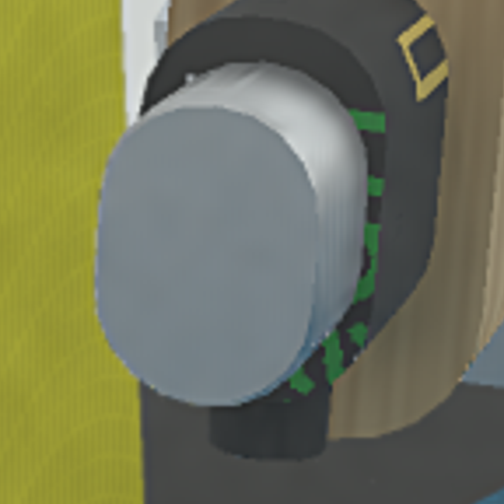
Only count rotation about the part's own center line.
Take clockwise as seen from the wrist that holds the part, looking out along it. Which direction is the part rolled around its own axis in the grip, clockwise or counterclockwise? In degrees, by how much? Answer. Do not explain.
6.9° counterclockwise
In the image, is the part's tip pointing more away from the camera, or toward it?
toward
